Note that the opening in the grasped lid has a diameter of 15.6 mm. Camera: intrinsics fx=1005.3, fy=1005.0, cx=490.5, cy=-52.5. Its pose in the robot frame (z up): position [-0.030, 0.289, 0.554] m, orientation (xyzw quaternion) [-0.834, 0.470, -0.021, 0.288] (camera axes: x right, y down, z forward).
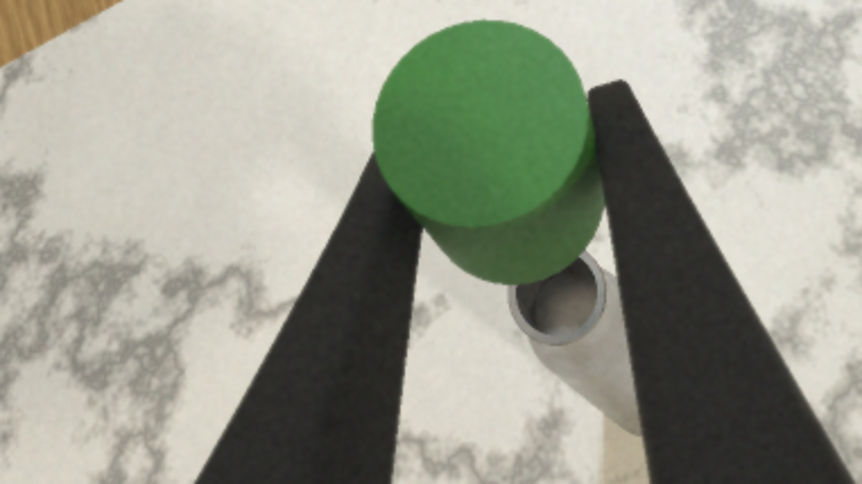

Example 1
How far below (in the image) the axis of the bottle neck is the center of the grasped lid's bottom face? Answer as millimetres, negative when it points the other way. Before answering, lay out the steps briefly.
Lower end at (514, 191), bottle neck at (556, 292)
Gap along the axis ≈ 46.6 mm
Pushed straight on, it lands at (587, 292)
Its miss has a component of 2.0 px toward the bottom of the picture
Scale that way ≈ 7.45 px/mm
Offset = 2.0 / 7.45 = 0.3 mm
Answer: 0.3
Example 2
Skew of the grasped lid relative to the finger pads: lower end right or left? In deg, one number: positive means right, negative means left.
-4
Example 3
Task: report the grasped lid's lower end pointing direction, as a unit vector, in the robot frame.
[-0.04, 0.05, -1.00]
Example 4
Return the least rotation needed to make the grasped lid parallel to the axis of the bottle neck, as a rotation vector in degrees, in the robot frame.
[-3, -3, 0]
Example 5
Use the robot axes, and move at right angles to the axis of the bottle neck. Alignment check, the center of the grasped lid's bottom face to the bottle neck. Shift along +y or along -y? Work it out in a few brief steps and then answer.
Move right ≈ -4.4 mm, along [0.57, -0.82, 0.00]
Move toward the bottom of the picture ≈ -0.3 mm, along [-0.82, -0.57, 0.00]
y: -4.4 × -0.82 + -0.3 × -0.57 = 3.8 mm
Answer: +y
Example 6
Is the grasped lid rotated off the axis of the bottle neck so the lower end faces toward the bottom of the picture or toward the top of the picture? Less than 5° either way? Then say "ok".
ok
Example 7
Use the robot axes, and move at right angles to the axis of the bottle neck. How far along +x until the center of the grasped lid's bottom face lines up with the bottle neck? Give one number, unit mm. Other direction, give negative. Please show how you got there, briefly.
Move right ≈ -4.4 mm, along [0.57, -0.82, 0.00]
Move toward the bottom of the picture ≈ -0.3 mm, along [-0.82, -0.57, 0.00]
x: -4.4 × 0.57 + -0.3 × -0.82 = -2.3 mm
Answer: -2.3
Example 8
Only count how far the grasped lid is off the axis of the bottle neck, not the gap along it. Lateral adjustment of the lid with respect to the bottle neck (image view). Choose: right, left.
Left
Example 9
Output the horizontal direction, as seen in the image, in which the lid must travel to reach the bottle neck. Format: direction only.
left
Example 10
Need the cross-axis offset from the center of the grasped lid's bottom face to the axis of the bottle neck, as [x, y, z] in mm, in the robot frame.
[-2.3, 3.8, 0.0]
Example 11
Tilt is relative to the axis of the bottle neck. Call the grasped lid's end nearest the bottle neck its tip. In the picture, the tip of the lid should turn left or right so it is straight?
right
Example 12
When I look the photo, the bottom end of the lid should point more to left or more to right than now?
right
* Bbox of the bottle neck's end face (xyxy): [507, 241, 606, 345]
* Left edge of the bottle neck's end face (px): (507, 294)
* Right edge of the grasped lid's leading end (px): (605, 187)
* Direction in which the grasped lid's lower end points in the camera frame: [0.17, 0.51, 0.84]
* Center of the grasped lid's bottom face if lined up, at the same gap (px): (471, 192)
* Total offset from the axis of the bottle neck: 4.4 mm
